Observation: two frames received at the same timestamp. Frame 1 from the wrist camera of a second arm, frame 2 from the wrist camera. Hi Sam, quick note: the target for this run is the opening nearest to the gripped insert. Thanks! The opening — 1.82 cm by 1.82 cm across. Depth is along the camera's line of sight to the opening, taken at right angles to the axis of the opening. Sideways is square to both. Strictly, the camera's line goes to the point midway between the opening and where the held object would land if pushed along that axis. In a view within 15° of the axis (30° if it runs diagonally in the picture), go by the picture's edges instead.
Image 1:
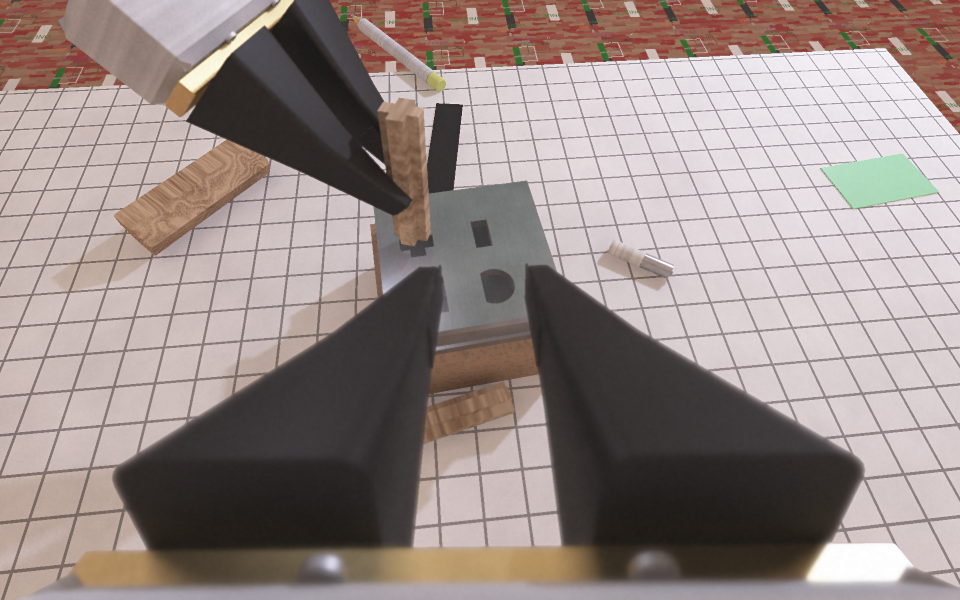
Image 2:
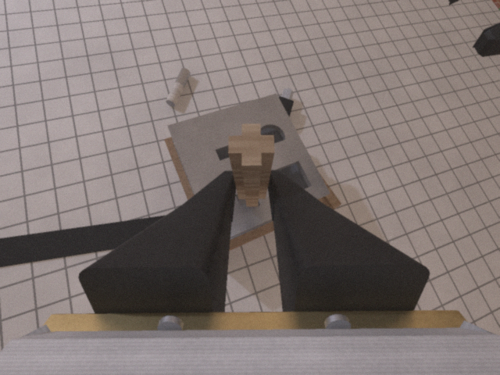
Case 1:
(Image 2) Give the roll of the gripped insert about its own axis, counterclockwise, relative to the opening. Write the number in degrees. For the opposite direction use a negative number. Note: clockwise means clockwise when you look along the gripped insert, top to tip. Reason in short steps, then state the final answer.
Across its tip, its midline runs from (238, 193) to (265, 193)
Matched to the opening, that would run from (239, 198) to (264, 188)
So it's rolled about 24° clockwise
Answer: -24
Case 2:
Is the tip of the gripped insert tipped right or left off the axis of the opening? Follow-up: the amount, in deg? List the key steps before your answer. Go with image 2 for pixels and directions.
Tip at (252, 193)
50 mm back along its center line: (251, 164)
If it were straight, that would be at (267, 163)
The difference has a component of 13.9 px left
At about 2.18 px/mm, that's 13.9 / 2.18 = 6.4 mm
Its top leans asin(6.4 / 50) = 7° that way, so its tip points right
Answer: right, 7 degrees
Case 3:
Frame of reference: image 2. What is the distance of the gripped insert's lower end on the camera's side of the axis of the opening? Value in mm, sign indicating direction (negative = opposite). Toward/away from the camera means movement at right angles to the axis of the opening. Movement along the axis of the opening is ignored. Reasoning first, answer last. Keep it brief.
Image 2: tip at (252, 193), opening at (249, 195)
Image 1: tip at (412, 233), opening at (416, 242)
Let g be the gap along the axis, d the offset away from image 2's camera, and s the offset to the right in image 2
s ≈ 0.9 mm
In image 2 it looks 1.7 mm out along the axis: 0.3 g + 0.95 d - 0.01 s = 1.7
In image 1 it looks 5.0 mm out along the axis: 0.61 g - 0.61 d - 0.51 s = 5.0
Solving: g = 8.2 mm, d = -0.8 mm
Answer: 0.8
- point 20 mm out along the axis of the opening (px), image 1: (412, 218)
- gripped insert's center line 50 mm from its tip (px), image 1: (404, 151)
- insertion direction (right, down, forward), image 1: [-0.02, 0.51, 0.86]
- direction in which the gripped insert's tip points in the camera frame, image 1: [-0.04, 0.63, 0.78]
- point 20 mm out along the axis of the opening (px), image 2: (254, 186)
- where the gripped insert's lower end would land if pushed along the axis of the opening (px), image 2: (250, 196)
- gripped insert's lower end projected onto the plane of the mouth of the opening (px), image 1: (414, 243)
